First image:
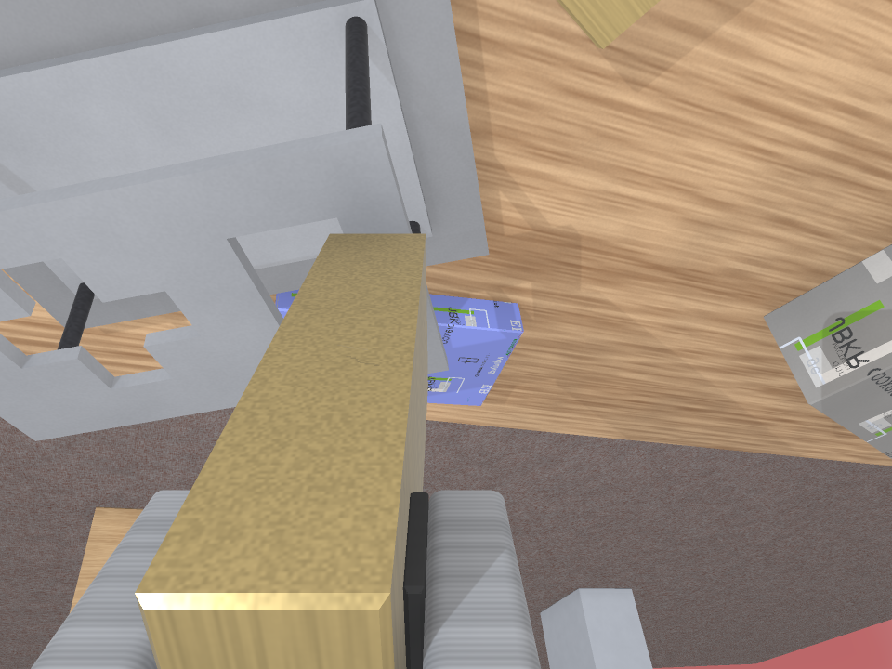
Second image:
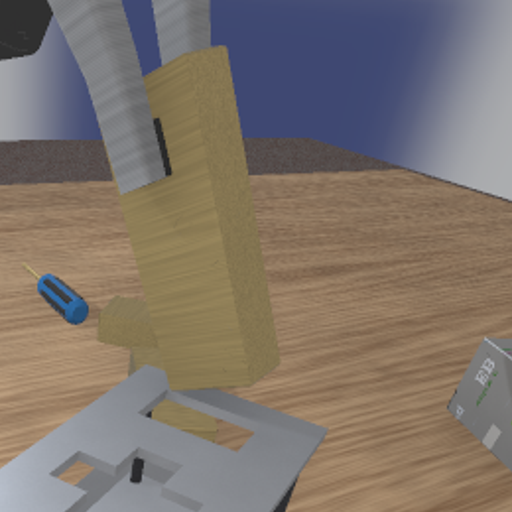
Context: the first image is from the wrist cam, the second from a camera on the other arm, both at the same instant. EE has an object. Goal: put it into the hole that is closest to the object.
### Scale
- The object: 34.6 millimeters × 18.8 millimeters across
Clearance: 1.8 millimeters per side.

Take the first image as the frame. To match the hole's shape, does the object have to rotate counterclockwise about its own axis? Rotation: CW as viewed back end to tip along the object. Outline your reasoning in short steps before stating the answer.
Across its tip, its midline runs from (341, 312) to (423, 312)
Matched to the hole, that would run from (342, 319) to (422, 305)
So it's rolled about 10° clockwise
So: Yes

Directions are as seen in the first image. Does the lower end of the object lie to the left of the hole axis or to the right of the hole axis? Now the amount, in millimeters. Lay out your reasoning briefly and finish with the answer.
Tip at (382, 312), hole at (312, 291)
Gap along the axis ≈ 9.1 mm
Pushed straight in, it lands at (380, 280)
Its miss has a component of 67.7 px right
Scale that way ≈ 4.64 px/mm
Offset = 67.7 / 4.64 = 14.6 mm
So: Right, 14.6 mm

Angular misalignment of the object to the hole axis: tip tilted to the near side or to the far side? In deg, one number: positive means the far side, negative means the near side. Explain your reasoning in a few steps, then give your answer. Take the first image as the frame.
If it were straight, the object would be seen about 50° from end-on
It's seen about 25° from end-on
Its back end leans 50 - 25 = 25° to the near side, so its tip points to the far side
So: 25

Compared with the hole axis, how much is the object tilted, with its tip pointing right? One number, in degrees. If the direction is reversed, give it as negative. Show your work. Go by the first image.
Tip at (382, 312)
50 mm back along its center line: (349, 461)
If it were straight, that would be at (393, 551)
The difference has a component of 47.1 px left
At about 6.72 px/mm, that's 47.1 / 6.72 = 7.0 mm
Its back end leans asin(7.0 / 50) = 8° that way, so its tip points right
So: 8

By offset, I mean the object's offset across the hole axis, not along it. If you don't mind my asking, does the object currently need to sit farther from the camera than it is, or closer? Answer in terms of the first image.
farther

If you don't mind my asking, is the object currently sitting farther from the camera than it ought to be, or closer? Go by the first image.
closer
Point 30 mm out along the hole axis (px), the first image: (308, 409)
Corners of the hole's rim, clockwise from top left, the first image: (226, 238), (337, 217), (383, 333), (293, 349)
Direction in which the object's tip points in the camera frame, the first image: [0.00, -0.44, 0.90]
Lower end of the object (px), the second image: (224, 379)
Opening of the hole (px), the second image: (199, 418)
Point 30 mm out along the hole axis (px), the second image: (218, 334)
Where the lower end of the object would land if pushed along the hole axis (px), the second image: (218, 402)

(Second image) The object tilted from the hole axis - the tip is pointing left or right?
Right

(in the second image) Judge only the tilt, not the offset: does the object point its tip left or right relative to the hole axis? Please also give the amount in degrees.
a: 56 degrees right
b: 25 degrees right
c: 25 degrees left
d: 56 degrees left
b
